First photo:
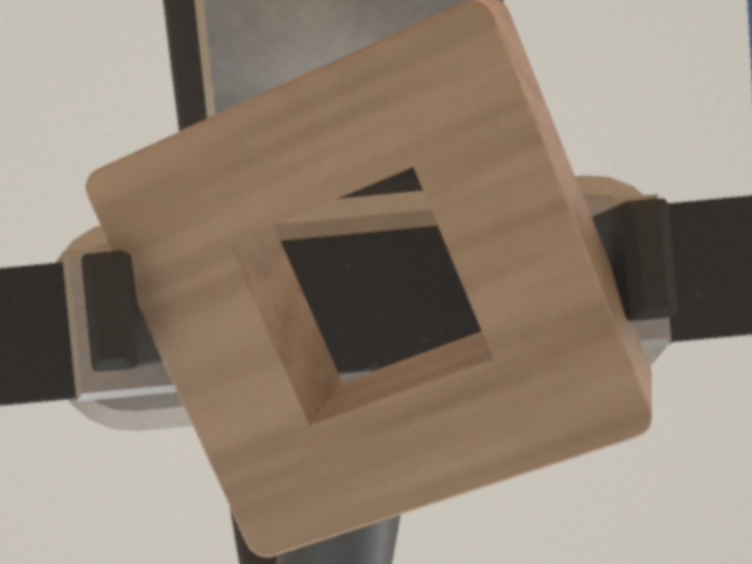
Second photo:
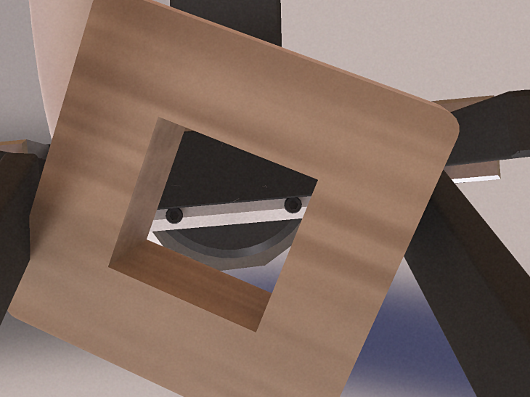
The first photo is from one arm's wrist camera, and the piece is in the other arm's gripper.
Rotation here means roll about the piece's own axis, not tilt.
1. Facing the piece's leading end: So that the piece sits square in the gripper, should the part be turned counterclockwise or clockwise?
clockwise
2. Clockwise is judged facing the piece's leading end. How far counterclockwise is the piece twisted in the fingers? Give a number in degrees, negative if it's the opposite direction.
18.5
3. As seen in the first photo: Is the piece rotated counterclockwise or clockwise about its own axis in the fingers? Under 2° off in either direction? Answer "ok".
counterclockwise
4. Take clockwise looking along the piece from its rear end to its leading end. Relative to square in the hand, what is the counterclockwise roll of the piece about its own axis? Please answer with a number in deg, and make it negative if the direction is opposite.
-18.5
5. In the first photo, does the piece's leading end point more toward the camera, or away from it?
toward
